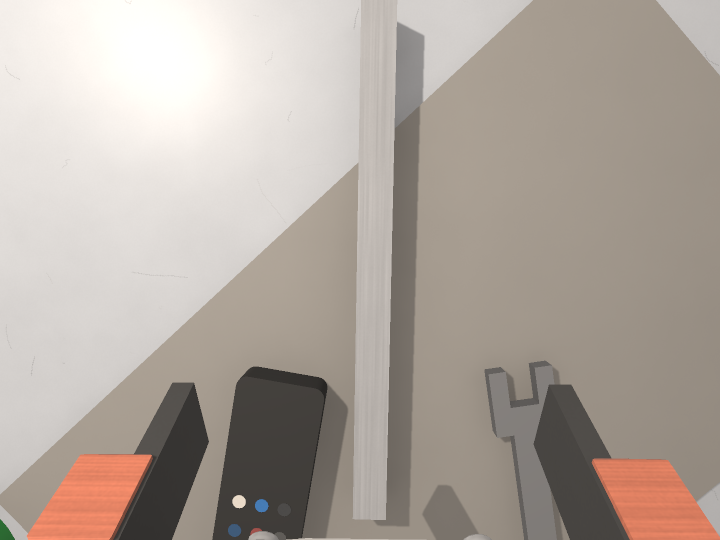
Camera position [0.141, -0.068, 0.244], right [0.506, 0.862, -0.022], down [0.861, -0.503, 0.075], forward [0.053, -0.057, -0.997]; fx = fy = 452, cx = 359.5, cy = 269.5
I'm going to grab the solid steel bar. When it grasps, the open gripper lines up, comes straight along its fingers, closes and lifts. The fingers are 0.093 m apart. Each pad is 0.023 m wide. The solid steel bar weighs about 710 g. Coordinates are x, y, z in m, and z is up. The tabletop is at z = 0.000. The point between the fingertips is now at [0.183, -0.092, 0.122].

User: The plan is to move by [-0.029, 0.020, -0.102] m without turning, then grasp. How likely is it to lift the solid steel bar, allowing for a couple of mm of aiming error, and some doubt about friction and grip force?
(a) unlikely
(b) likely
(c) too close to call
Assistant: c
